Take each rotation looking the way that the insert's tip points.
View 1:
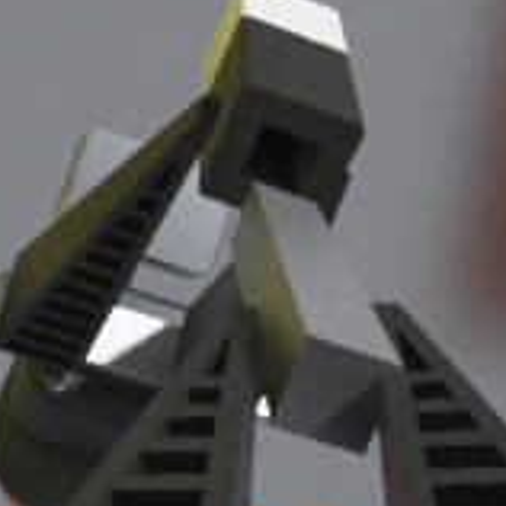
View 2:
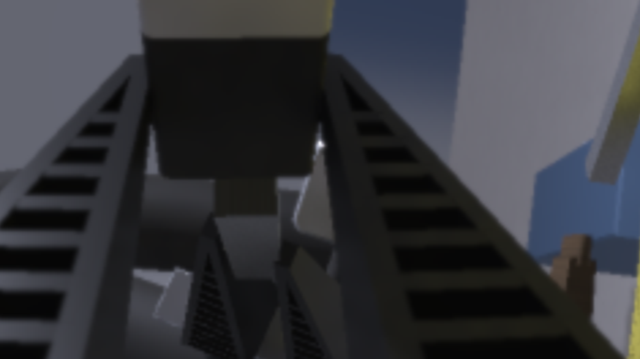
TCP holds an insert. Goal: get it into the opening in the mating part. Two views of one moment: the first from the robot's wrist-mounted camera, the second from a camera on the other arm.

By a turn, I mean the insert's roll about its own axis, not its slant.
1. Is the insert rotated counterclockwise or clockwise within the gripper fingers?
clockwise
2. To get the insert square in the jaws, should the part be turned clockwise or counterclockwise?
counterclockwise
